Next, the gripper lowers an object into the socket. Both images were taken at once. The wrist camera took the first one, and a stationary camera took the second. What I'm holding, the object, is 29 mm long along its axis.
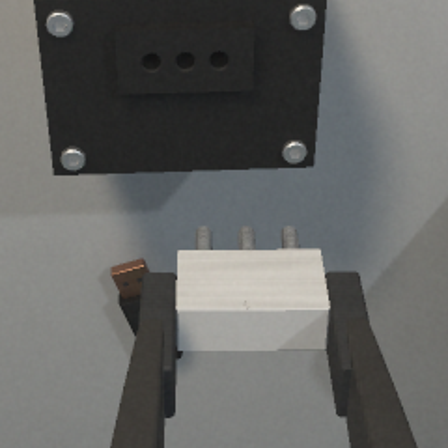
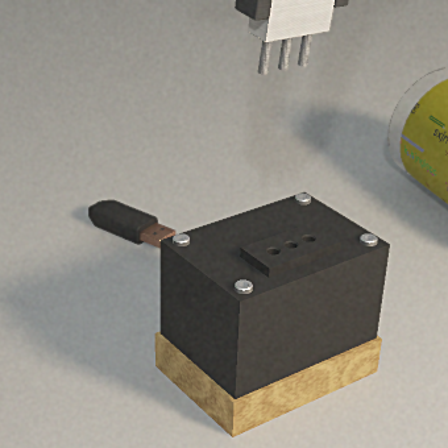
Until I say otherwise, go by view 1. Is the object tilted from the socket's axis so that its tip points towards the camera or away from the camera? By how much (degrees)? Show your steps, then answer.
If it were straight, the object would be seen about 38° from end-on
It's seen about 33° from end-on
Its tail end leans 38 - 33 = 5° towards the camera, so its tip points away from the camera
So: 5° away

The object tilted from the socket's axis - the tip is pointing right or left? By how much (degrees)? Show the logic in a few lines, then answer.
Tip at (246, 233)
20 mm back along its center line: (250, 296)
If it were straight, that would be at (256, 303)
The difference has a component of 5.3 px left
At about 5.81 px/mm, that's 5.3 / 5.81 = 0.9 mm
Its tail end leans asin(0.9 / 20) = 3° that way, so its tip points right
So: 3° right
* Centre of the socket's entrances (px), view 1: (185, 61)
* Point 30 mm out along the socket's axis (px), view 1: (191, 128)
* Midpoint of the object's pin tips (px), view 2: (282, 68)
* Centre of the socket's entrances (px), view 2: (291, 244)
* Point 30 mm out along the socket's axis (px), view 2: (297, 167)
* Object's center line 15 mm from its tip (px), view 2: (290, 22)
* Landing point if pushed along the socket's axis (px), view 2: (270, 250)
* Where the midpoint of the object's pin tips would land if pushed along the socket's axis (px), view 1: (222, 64)

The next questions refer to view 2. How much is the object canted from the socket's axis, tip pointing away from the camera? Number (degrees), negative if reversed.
1

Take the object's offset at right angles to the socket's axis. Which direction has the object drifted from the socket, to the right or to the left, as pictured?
It has drifted to the left.
